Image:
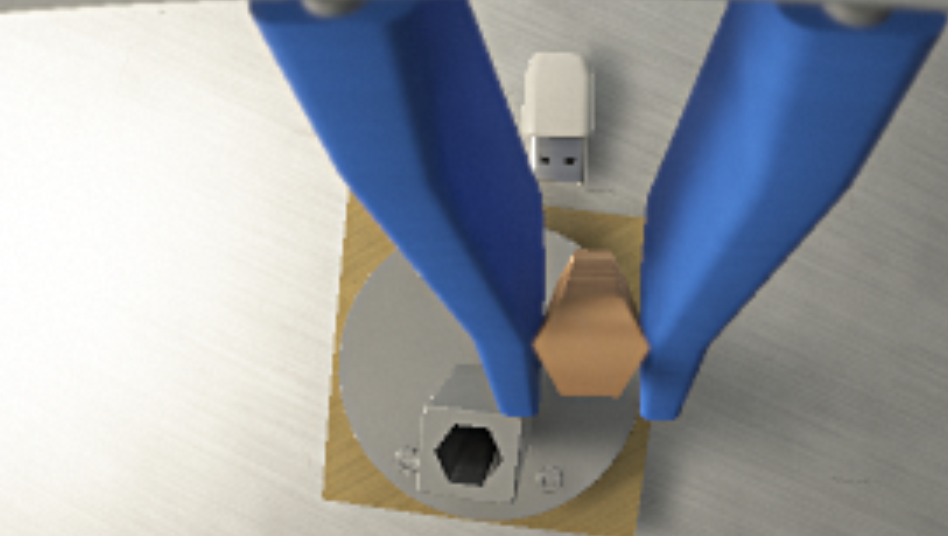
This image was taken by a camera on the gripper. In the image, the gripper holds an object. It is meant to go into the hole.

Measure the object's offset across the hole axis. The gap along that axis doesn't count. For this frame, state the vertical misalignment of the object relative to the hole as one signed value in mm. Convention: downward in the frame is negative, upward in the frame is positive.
+38 mm
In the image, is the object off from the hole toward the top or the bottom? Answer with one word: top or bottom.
top
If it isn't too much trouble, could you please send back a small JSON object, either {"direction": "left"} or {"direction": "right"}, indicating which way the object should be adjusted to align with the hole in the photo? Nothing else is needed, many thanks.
{"direction": "left"}
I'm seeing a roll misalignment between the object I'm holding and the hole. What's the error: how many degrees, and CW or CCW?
5° CCW
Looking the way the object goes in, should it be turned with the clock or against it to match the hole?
With it
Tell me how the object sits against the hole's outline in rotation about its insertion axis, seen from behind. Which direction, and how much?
Counterclockwise, 5 degrees
